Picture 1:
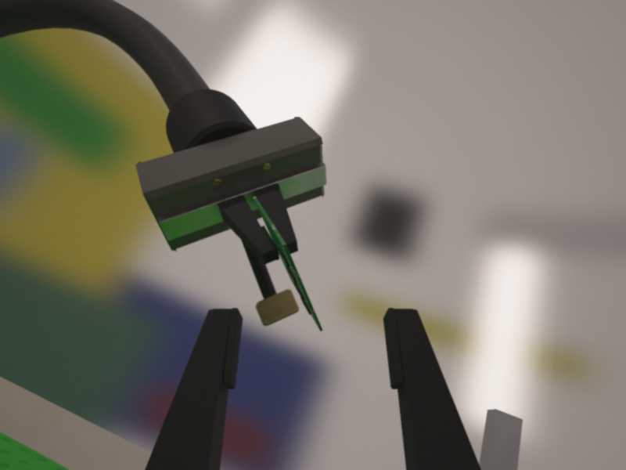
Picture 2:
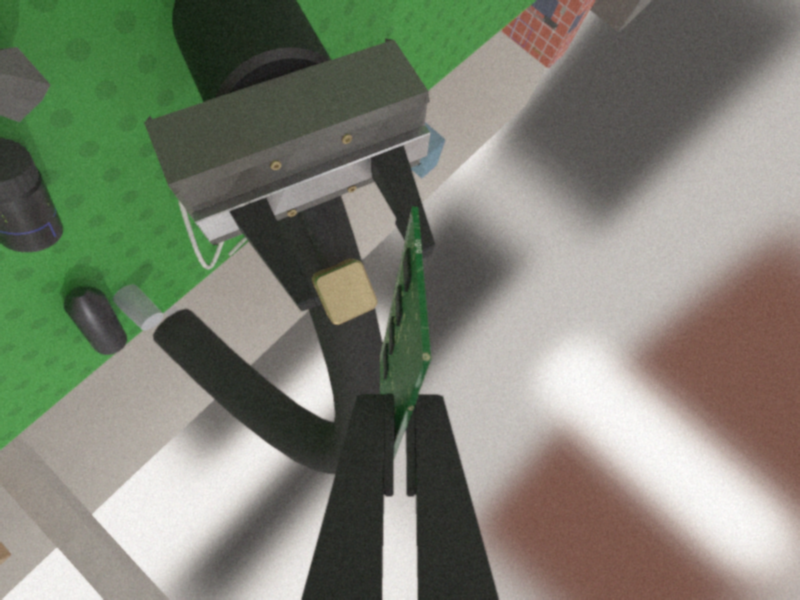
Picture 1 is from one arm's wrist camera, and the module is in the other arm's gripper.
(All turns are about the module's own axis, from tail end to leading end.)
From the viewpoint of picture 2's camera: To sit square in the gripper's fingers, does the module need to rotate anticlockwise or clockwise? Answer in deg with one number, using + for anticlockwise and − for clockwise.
+9

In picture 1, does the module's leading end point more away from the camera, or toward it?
toward

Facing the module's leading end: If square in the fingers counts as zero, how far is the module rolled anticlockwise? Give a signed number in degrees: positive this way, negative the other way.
+9
